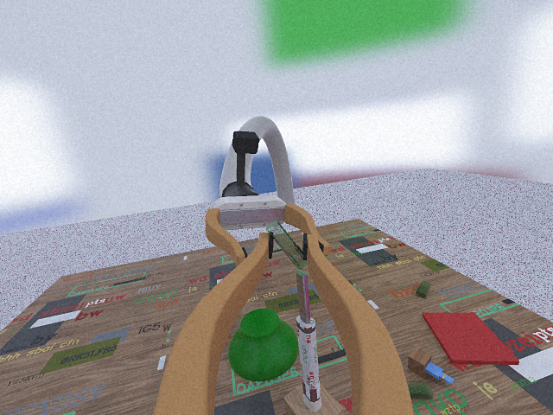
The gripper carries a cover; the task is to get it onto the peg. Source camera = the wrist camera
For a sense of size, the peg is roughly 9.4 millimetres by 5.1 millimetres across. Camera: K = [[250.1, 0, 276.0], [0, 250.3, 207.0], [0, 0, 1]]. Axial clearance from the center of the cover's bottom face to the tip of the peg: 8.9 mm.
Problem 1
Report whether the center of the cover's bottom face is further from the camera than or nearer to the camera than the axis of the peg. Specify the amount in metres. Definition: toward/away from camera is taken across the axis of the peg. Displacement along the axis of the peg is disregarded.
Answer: nearer, 0.0013 m
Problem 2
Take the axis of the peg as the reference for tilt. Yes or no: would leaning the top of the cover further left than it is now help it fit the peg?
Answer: no
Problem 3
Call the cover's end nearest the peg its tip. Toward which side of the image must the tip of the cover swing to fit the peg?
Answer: Left
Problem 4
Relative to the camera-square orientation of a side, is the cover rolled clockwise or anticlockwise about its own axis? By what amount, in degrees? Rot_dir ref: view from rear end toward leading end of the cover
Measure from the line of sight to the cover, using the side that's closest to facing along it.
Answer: anticlockwise, 7 degrees
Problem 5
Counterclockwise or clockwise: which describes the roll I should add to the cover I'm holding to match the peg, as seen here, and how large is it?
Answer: Counterclockwise, 14°.
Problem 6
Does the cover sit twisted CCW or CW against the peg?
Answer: It sits twisted 14° CW.
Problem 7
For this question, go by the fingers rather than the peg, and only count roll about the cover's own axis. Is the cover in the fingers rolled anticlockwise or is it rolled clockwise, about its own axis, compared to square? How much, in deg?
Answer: anticlockwise, 24 degrees
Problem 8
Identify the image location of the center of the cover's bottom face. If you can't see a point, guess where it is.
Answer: (302, 263)
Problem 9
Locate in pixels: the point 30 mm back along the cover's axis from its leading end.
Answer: (277, 232)
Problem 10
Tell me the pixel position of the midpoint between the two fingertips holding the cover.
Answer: (288, 240)
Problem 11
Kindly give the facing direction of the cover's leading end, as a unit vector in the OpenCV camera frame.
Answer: [0.60, 0.77, 0.20]
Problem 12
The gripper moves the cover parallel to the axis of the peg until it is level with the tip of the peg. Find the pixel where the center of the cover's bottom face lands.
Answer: (303, 273)
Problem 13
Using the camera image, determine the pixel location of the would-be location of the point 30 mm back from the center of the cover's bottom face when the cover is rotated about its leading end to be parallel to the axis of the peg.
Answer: (298, 225)
